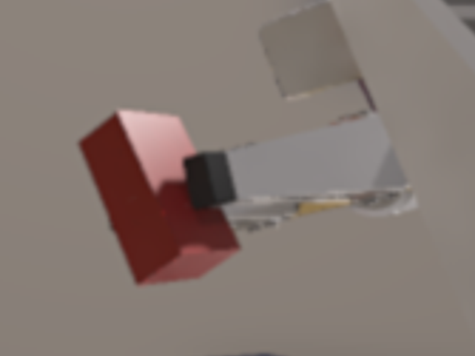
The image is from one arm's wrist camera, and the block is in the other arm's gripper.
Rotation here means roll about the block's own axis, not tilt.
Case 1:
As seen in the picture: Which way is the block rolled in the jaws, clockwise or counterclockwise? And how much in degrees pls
Counterclockwise, 18°

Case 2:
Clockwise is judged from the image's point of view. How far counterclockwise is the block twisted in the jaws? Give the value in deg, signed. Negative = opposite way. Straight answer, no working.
18

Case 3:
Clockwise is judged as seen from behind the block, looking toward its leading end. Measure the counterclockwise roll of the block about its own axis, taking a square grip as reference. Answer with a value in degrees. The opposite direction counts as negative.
-18

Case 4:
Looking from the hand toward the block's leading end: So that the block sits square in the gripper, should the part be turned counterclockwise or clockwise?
Counterclockwise
